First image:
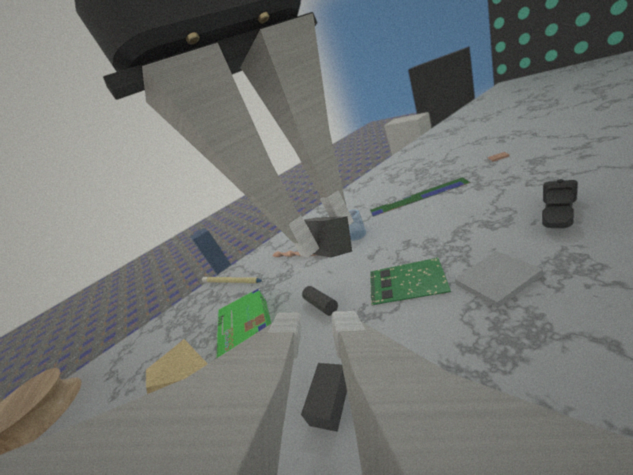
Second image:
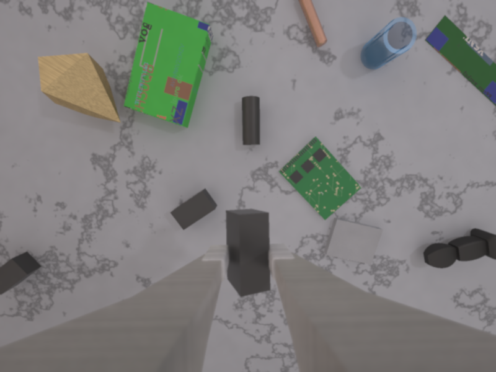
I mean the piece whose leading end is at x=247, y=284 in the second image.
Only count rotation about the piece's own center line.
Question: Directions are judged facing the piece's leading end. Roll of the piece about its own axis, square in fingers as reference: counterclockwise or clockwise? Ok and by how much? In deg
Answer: 22 degrees clockwise
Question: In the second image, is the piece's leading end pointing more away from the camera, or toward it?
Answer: away
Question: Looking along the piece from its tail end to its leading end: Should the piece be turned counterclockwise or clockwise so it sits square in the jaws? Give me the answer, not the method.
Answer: clockwise
